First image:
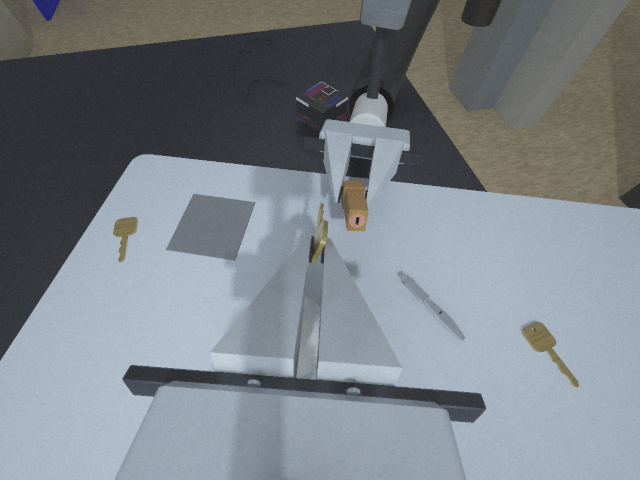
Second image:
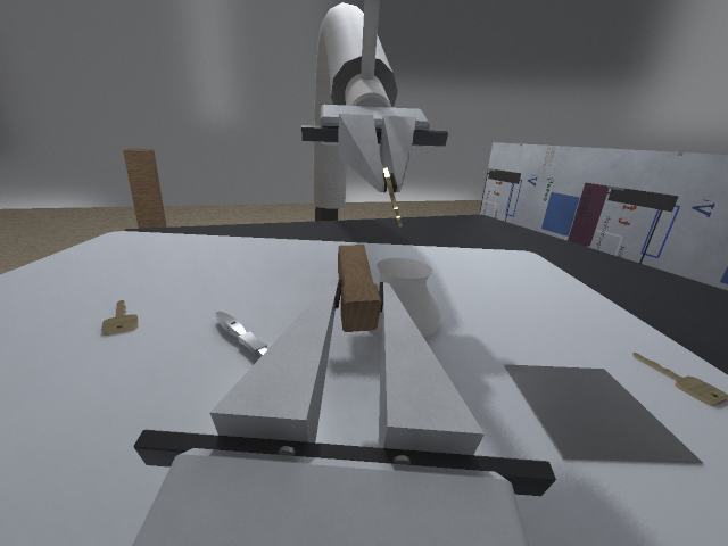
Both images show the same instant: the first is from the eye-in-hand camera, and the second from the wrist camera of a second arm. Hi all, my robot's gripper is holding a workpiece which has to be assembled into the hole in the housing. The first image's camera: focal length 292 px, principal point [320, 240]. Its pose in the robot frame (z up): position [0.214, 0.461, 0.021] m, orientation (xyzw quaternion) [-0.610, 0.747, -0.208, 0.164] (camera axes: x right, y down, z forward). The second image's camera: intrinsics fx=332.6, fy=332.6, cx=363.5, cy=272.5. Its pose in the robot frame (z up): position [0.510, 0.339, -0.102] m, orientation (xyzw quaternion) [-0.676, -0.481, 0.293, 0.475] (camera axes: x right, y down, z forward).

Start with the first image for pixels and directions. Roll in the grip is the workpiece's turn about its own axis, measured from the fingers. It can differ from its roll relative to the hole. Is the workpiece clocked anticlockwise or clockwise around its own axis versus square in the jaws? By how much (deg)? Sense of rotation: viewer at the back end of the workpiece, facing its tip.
Unclear from this view: somewhere between 37° clockwise and 8° clockwise. I'd look again from closer, or from another side.
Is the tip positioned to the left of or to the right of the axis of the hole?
left
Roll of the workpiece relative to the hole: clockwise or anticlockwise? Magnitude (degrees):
Hard to tell from this view: probably between 37° clockwise and 8° clockwise. I'd look again from closer, or from another side.
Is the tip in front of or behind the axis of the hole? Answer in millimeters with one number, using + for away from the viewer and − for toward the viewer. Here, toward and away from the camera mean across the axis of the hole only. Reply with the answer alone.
-23.4
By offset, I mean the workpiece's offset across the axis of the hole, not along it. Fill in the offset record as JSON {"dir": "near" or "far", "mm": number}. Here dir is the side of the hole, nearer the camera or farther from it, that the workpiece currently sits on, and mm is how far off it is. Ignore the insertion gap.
{"dir": "near", "mm": 23.4}
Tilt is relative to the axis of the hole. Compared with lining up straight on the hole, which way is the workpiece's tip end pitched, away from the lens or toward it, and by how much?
Away from the lens, 2°
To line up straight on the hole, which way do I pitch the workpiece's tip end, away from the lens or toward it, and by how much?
Toward the lens, 2°
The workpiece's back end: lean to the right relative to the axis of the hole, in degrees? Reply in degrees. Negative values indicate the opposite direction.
-3
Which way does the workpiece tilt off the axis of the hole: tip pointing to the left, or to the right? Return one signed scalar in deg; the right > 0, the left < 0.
3
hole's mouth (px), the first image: [357, 220]
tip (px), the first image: [321, 204]
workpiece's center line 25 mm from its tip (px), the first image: [319, 223]
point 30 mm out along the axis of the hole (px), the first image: [362, 245]
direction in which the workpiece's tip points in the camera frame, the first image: [0.05, -0.62, 0.79]
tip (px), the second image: [400, 225]
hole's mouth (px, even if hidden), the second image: [350, 258]
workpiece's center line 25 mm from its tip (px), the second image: [394, 202]
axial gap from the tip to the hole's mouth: 6.6 mm
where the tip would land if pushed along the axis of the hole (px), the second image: [403, 231]
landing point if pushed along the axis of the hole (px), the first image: [321, 199]
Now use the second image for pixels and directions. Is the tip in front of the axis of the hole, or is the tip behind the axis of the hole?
in front
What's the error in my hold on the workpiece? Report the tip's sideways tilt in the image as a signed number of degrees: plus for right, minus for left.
-4°
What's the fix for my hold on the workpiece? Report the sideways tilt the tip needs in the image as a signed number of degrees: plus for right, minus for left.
4°
